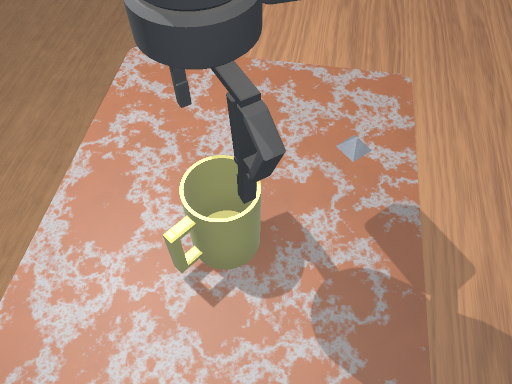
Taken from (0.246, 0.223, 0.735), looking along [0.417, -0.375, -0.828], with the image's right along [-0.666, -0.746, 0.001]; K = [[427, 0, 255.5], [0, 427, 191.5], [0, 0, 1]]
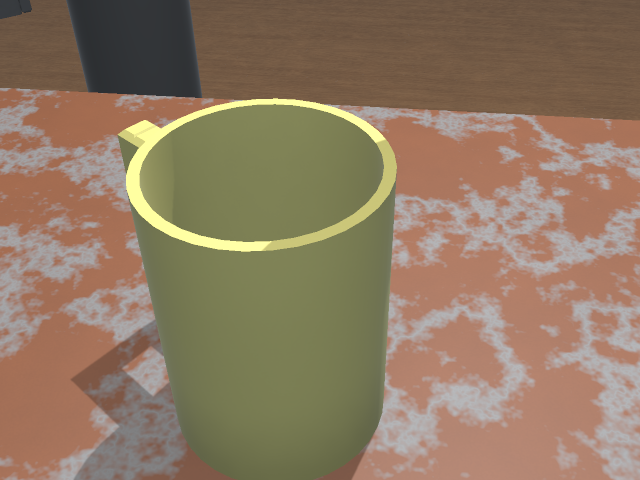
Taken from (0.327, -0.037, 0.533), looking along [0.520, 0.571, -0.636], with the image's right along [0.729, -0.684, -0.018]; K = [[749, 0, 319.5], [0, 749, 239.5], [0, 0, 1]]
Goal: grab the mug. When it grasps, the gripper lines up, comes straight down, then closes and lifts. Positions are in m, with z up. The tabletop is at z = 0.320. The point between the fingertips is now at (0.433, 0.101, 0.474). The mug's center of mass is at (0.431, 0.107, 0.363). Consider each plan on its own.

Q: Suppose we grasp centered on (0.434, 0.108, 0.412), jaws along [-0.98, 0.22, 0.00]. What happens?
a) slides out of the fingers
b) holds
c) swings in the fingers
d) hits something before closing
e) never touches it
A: b

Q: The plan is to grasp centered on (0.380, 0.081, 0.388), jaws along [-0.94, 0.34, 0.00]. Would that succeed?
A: No

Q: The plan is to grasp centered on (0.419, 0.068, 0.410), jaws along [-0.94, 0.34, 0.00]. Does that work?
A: No

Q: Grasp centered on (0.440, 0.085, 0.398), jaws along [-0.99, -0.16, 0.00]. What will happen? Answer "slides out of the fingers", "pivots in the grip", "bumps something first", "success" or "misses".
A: success

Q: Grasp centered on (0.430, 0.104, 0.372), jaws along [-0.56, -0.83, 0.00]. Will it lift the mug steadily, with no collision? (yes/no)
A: yes

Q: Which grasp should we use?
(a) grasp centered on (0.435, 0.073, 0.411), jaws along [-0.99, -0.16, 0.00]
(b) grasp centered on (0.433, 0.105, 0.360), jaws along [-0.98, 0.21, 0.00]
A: (b)
